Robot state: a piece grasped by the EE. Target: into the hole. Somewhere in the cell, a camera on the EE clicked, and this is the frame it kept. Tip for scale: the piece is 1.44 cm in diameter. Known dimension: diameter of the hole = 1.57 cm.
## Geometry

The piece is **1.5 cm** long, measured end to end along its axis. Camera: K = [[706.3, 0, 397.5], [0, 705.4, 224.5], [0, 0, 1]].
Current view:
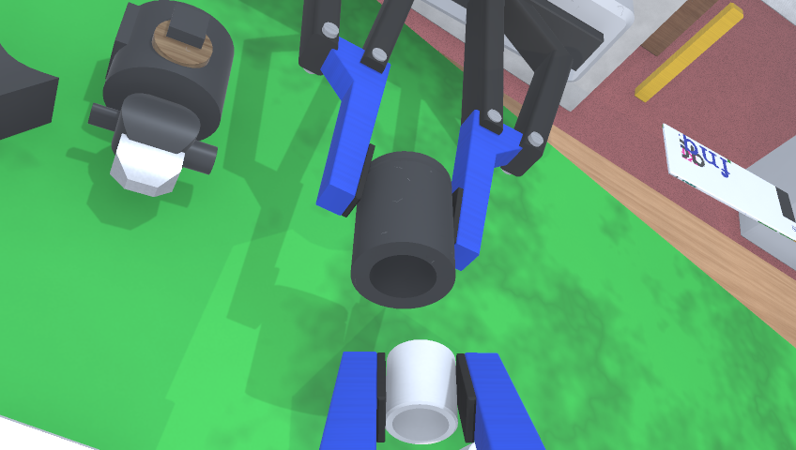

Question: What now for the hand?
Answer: Tilt the piece's back end 5 degrees away from the camera, pivoting on its leading end. Shift the piece 4 mm left. Then push it straight in.
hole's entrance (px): (403, 277)
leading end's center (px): (421, 362)
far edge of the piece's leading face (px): (420, 383)
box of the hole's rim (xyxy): [369, 255, 436, 297]
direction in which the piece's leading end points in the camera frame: [0.03, -0.65, 0.76]
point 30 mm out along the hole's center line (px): (400, 391)
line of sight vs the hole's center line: 50 degrees
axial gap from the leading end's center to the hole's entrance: 23 mm
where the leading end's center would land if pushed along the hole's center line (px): (421, 276)
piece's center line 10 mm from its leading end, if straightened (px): (421, 404)
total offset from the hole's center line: 4 mm
